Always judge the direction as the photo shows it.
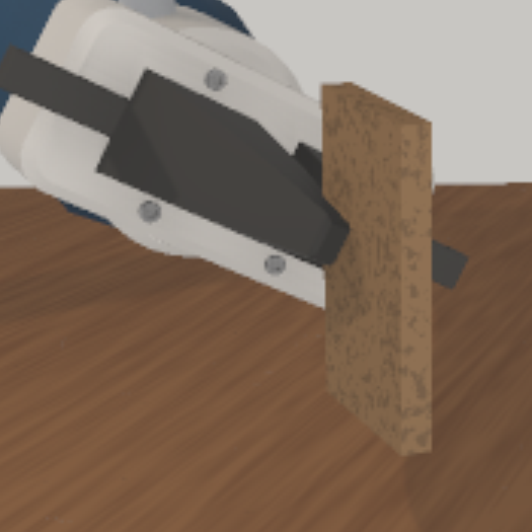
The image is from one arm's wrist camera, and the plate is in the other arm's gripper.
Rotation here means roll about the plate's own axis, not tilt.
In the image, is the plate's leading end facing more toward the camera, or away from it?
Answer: toward
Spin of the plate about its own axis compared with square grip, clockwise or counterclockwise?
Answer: counterclockwise
